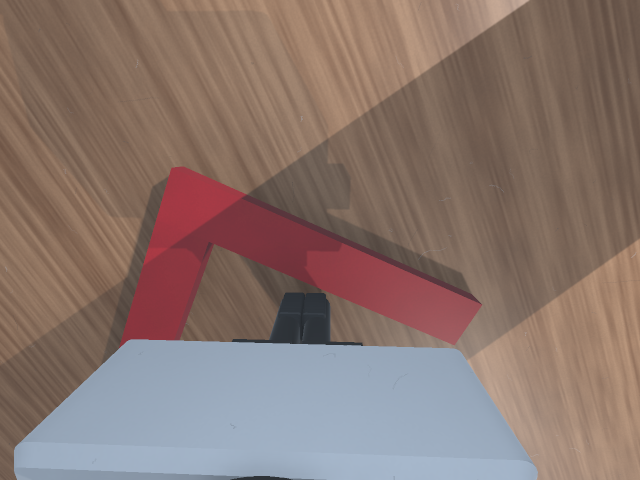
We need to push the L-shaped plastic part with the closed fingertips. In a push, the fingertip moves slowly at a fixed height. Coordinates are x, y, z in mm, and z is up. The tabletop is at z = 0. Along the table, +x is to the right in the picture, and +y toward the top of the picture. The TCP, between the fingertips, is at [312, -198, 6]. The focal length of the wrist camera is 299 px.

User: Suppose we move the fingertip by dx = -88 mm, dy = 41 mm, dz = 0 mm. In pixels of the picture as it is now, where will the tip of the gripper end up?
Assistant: [106, 225]

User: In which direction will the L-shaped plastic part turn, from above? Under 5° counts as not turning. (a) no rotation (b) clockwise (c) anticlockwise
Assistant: a

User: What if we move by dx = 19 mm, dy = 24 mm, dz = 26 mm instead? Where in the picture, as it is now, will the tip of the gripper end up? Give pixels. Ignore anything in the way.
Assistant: [350, 290]

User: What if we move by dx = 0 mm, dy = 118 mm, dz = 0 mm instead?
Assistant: [300, 22]
